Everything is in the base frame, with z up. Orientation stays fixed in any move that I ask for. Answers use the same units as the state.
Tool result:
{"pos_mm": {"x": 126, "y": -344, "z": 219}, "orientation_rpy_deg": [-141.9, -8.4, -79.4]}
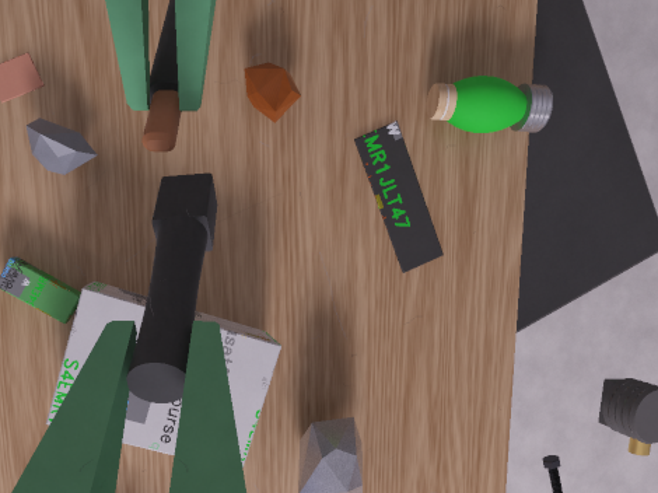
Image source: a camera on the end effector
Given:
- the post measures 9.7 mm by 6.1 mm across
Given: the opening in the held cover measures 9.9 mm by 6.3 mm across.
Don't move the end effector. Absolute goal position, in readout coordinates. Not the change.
{"x": 126, "y": -344, "z": 219}
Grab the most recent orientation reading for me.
[-141.9, -8.4, -79.4]
